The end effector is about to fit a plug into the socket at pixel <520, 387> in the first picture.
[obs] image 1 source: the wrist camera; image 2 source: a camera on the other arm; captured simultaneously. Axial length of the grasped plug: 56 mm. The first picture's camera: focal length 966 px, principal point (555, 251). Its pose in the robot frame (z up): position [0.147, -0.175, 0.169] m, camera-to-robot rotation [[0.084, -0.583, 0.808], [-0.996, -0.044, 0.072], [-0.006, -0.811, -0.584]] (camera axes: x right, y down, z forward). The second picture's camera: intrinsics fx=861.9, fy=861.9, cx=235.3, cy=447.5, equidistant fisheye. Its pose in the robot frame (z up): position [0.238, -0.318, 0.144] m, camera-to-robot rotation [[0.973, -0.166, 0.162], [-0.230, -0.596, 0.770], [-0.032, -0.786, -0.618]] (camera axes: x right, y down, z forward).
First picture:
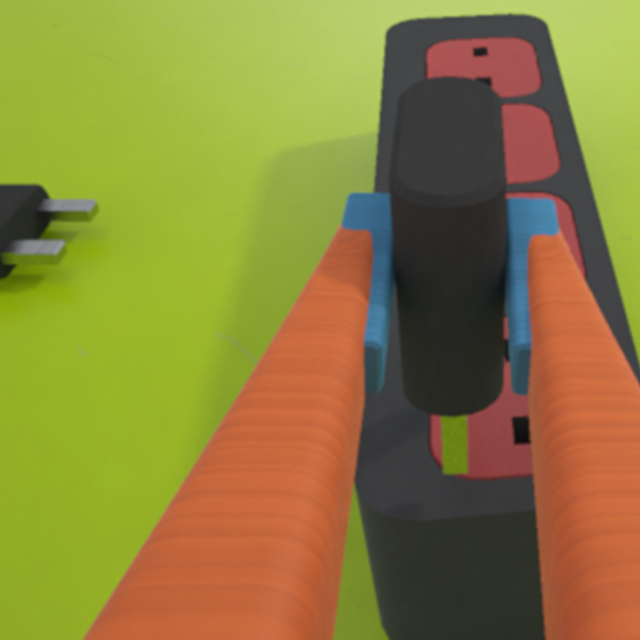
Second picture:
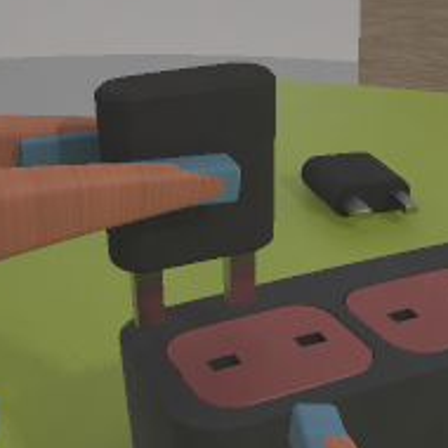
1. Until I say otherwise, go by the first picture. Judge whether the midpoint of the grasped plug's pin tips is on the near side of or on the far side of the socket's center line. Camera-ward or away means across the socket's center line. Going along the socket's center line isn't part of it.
Near side
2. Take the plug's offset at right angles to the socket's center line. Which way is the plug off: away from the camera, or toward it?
toward
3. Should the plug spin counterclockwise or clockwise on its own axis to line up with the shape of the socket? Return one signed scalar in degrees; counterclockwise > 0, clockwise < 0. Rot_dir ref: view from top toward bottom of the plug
+2.1
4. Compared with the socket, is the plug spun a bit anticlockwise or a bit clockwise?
clockwise
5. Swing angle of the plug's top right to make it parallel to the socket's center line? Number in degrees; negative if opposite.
-2.7
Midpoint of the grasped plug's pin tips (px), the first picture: (456, 413)
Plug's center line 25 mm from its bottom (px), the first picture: (453, 301)
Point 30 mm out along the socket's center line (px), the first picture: (516, 261)
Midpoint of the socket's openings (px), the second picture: (268, 350)
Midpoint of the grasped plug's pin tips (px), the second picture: (195, 312)
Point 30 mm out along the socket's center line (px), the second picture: (266, 230)
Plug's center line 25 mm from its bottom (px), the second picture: (191, 214)
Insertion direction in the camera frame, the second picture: [0.03, 0.79, 0.62]
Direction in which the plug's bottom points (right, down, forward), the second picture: [0.01, 0.76, 0.65]
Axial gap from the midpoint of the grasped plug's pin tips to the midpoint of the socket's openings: 7.2 mm
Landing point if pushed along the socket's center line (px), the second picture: (197, 339)
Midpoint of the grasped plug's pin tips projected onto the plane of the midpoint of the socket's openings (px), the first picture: (458, 442)
